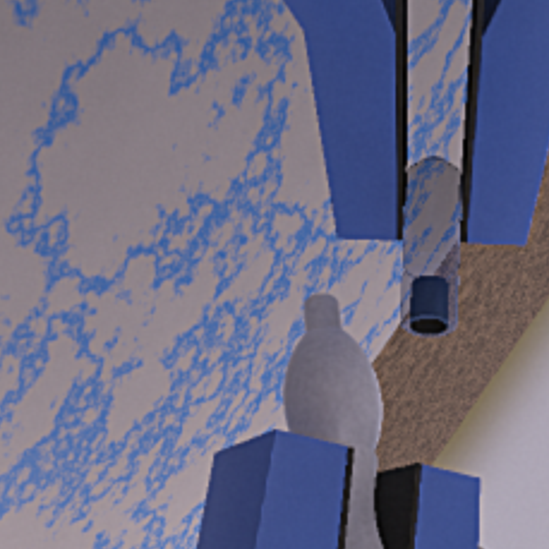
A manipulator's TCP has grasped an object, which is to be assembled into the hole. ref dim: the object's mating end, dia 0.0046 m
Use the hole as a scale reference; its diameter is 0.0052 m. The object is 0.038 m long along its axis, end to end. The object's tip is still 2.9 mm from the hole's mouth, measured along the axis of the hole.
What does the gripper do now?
Swing the object's back end 9 deg left and 17 deg farther from the camera, pivoting on its tip. Move the object 14 mm right and 11 mm farther from the camera. Then push it straight in.
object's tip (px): (321, 305)
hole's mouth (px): (428, 326)
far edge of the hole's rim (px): (427, 334)
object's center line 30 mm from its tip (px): (346, 516)
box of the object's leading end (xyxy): [302, 292, 339, 318]
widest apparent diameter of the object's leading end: 37 px
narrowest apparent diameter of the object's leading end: 26 px
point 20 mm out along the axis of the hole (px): (423, 468)
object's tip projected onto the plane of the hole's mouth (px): (322, 283)
